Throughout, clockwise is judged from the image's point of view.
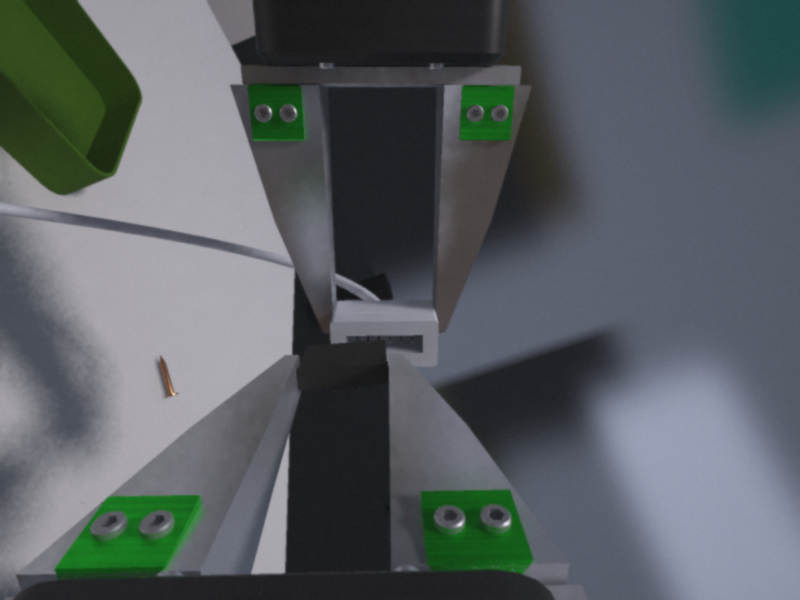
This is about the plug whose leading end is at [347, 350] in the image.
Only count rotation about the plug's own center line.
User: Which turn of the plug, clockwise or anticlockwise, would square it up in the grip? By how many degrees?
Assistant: clockwise, 4°

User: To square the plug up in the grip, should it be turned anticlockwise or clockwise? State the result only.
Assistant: clockwise
